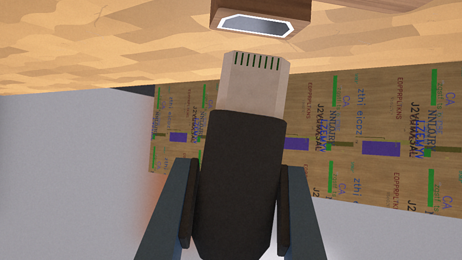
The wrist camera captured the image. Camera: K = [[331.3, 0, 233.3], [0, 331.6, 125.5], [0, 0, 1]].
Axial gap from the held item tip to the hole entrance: 10.5 mm
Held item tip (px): (257,58)
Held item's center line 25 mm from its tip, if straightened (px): (251,144)
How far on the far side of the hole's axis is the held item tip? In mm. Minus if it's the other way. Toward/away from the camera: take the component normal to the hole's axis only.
-2.0
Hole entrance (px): (257,25)
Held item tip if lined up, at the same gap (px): (255,60)
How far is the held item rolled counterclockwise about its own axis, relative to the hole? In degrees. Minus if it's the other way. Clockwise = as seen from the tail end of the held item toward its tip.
+14
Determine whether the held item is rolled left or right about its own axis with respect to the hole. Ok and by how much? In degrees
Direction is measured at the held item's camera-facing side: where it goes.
14° left
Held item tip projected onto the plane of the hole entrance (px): (259,23)
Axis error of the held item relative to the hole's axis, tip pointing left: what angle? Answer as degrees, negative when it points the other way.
-5
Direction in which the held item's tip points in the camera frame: [0.15, -0.99, 0.08]
